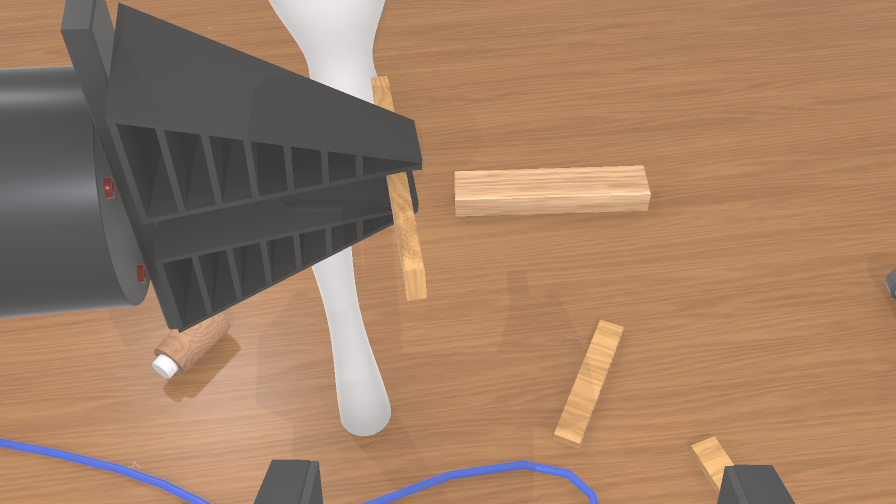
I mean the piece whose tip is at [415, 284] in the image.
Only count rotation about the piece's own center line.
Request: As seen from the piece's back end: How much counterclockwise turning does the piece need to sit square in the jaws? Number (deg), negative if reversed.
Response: 6.3
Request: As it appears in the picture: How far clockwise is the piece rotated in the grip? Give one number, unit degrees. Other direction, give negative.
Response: -6.3
